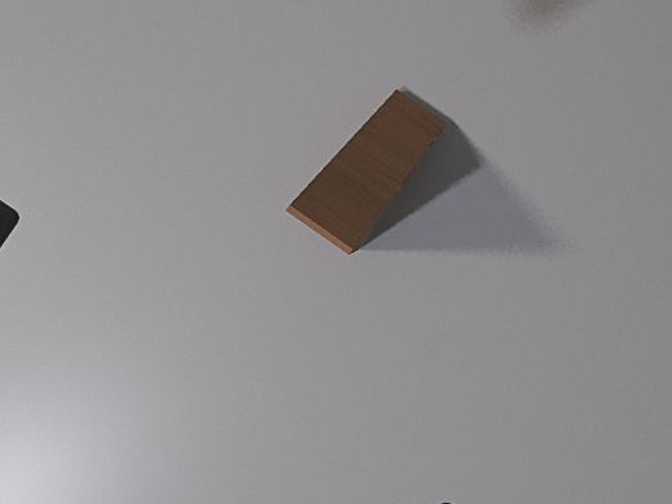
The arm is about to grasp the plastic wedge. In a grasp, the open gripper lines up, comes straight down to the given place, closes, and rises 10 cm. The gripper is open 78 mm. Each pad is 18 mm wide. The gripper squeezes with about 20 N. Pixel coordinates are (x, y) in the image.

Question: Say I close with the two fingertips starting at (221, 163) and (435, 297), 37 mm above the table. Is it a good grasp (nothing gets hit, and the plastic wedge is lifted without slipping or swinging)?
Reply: Yes
